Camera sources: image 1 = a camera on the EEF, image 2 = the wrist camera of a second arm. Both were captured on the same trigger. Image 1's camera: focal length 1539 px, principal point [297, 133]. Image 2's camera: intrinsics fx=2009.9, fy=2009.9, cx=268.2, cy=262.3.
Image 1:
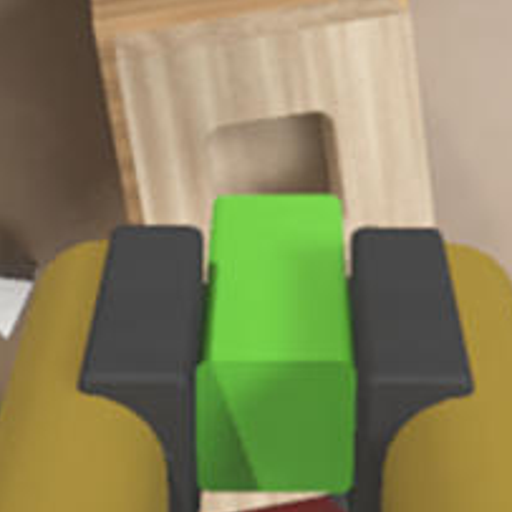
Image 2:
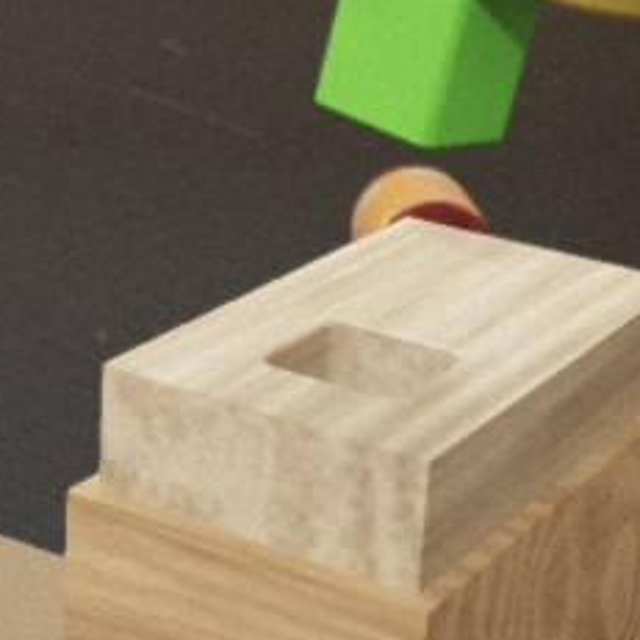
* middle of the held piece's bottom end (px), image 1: [276, 253]
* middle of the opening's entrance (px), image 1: [276, 180]
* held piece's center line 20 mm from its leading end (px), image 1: [275, 360]
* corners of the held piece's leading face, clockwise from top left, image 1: [212, 194], [342, 195], [339, 309], [213, 308]
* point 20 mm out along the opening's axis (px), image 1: [301, 242]
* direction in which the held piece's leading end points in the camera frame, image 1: [-0.01, -0.39, 0.92]
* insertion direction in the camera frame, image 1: [-0.14, -0.28, 0.95]
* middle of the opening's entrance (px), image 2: [365, 357]
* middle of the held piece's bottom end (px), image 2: [409, 118]
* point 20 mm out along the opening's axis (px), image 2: [381, 147]
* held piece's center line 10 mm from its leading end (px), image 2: [438, 7]
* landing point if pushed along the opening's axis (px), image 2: [389, 367]
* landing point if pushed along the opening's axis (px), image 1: [251, 179]
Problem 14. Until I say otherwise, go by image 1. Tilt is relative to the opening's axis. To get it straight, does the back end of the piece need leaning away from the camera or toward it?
Toward the camera
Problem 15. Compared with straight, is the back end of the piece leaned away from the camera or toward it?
Away from the camera
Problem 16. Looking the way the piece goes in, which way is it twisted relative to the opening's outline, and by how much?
Clockwise, 8°
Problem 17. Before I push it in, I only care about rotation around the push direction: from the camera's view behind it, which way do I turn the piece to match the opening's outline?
Counterclockwise
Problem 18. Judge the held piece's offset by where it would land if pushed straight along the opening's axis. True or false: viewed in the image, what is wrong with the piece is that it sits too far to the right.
False
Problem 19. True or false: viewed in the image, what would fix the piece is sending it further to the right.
True
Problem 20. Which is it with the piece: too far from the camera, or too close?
Too close to the camera, 1 mm.
